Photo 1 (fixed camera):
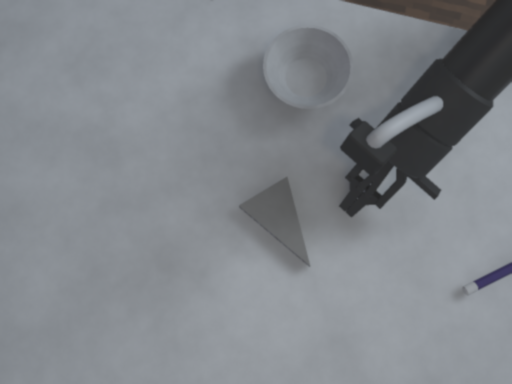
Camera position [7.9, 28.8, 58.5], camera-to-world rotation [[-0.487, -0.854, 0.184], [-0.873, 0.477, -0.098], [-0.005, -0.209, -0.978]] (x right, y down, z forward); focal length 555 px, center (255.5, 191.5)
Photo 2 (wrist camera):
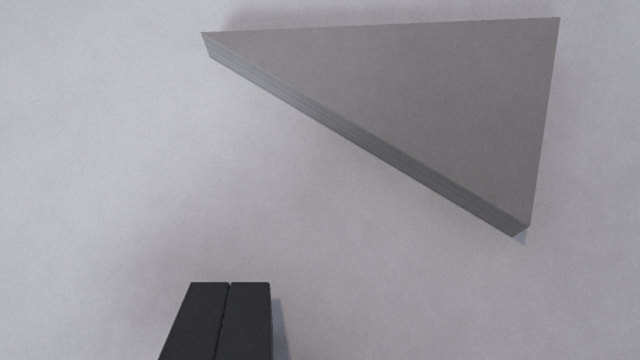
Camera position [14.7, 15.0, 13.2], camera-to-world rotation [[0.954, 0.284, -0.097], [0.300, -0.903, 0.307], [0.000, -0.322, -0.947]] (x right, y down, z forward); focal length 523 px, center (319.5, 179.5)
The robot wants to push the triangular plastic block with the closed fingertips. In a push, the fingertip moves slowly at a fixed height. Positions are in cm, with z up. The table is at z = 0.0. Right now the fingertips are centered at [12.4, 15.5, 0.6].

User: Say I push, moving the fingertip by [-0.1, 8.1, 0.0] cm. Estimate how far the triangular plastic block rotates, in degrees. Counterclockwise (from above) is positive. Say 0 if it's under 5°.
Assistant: -38

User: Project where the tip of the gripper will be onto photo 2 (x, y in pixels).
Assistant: [328, 25]

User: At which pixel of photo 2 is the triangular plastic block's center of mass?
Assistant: [422, 97]
